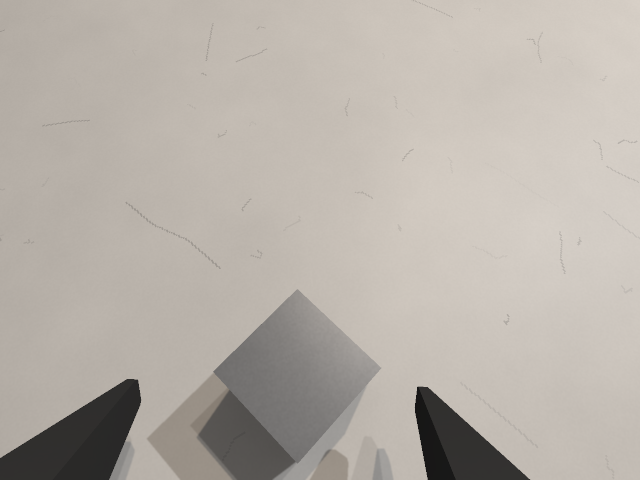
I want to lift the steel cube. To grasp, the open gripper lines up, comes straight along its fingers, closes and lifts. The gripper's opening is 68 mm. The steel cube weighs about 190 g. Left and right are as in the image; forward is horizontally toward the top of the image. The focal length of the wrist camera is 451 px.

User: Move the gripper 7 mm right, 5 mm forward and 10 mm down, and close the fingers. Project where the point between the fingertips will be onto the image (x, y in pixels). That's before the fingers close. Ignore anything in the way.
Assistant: (306, 377)

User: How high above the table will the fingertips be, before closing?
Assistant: 15 mm

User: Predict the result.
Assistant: It's held firmly, and lifts cleanly.

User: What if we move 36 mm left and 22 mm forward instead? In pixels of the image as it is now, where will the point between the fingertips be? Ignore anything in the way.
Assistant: (145, 305)

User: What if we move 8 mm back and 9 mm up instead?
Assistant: (273, 425)
